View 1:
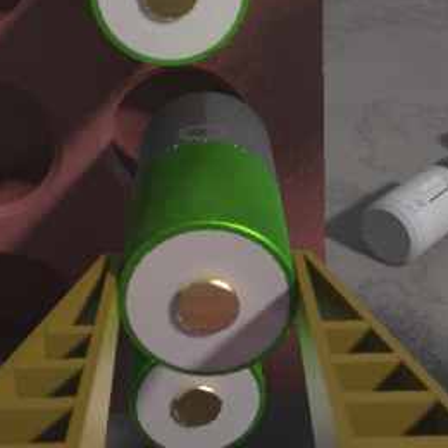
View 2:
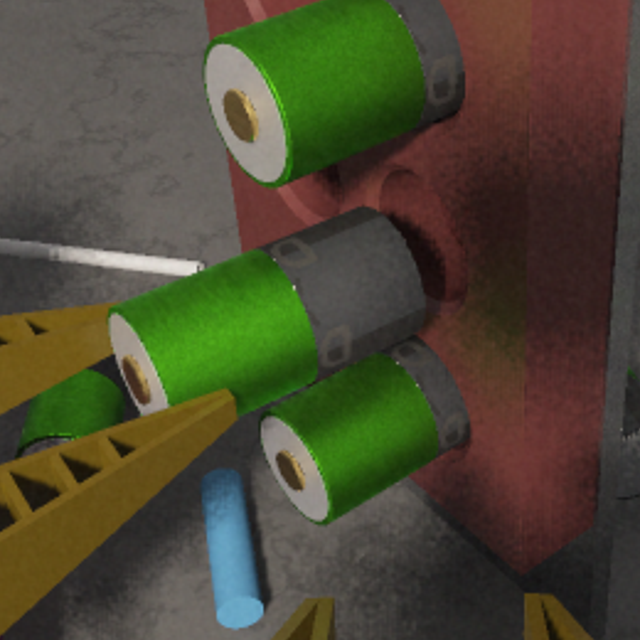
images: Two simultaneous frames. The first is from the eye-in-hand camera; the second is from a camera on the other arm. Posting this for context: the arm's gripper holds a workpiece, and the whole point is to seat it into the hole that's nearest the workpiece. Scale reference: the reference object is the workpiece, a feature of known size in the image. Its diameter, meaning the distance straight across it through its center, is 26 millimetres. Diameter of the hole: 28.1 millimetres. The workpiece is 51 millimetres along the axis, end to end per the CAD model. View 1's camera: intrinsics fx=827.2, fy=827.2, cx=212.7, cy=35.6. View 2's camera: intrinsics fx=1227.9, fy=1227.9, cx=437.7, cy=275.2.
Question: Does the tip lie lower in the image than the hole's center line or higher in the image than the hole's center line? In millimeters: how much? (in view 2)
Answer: lower, 2.7 mm

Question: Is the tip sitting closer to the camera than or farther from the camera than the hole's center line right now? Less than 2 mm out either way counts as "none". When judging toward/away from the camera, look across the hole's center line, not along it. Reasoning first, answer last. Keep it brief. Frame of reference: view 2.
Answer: View 2: tip at (386, 270), hole at (415, 240)
View 1: tip at (205, 151), hole at (177, 136)
Let g be the gap along the axis, d the offset away from view 2's camera, and s the offset downward in view 2
s ≈ 2.7 mm
In view 2 it looks 7.2 mm out along the axis: 0.87 g + 0.5 d = 7.2
In view 1 it looks 5.3 mm across the axis (right is positive): -0.77 d + 0.64 s = 5.3
Solving: g = 10.9 mm, d = -4.6 mm
Answer: closer

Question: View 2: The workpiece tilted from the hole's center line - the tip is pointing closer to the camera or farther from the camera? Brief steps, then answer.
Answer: If it were straight, the workpiece would be seen about 62° from end-on
It's seen about 65° from end-on
Its back end leans 65 - 62 = 3° farther from the camera, so its tip points closer to the camera
Answer: closer
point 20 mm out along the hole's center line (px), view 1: (181, 179)
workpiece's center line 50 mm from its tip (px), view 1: (207, 303)
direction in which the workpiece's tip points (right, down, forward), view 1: [-0.01, -0.30, 0.95]
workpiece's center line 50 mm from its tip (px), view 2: (139, 378)
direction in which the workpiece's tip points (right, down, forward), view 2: [0.81, -0.36, 0.45]
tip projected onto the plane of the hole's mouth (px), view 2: (432, 248)
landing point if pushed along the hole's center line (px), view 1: (201, 129)
